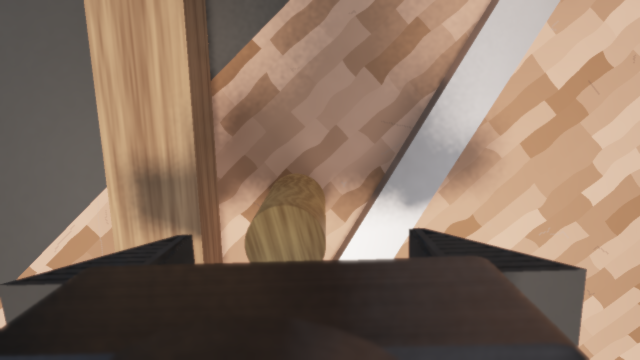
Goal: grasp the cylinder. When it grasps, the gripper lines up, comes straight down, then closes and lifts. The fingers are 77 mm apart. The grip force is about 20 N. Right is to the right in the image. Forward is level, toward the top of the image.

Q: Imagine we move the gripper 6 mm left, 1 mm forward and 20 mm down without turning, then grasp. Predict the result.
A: It's held firmly, and lifts cleanly.
